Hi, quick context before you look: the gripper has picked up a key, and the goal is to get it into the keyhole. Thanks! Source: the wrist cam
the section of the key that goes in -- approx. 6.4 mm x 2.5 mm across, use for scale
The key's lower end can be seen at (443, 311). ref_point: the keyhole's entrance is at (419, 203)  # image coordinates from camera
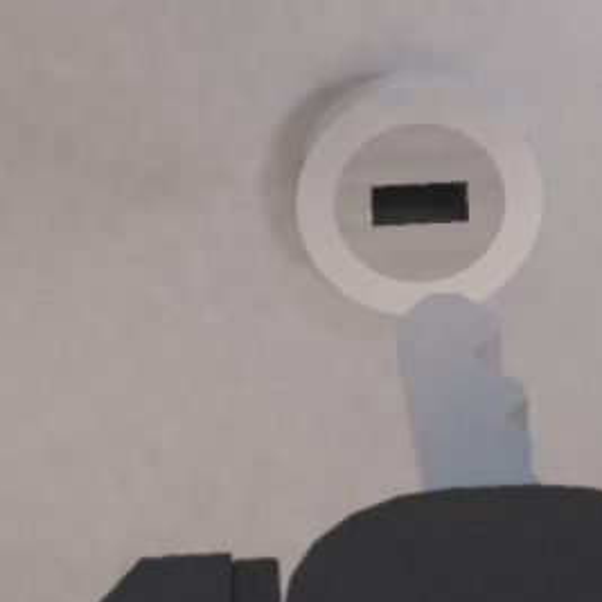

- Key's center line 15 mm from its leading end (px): (479, 460)
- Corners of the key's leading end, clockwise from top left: (427, 293), (458, 292), (459, 329), (429, 331)
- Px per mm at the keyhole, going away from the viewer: 12.9
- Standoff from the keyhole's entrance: 0.0149 m
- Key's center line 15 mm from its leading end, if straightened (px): (480, 459)
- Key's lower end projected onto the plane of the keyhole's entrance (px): (417, 205)

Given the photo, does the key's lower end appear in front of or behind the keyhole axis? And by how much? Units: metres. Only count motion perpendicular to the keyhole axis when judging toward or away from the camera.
0.0001 m behind

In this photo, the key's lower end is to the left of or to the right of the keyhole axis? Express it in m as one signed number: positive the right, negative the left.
-0.0002

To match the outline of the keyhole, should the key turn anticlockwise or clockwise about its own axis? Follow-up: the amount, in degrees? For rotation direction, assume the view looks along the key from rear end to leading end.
0°

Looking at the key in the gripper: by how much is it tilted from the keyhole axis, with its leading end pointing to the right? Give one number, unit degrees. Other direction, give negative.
0
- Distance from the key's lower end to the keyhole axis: 0.0002 m
